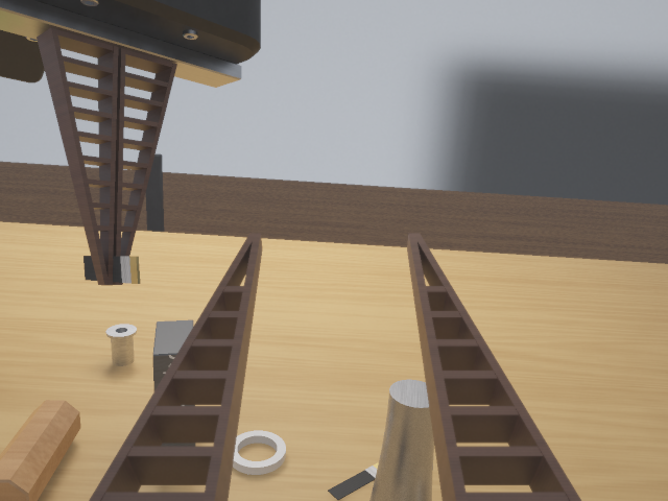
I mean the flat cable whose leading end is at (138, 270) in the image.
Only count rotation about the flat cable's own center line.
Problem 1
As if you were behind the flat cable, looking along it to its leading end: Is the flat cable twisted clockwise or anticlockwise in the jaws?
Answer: clockwise
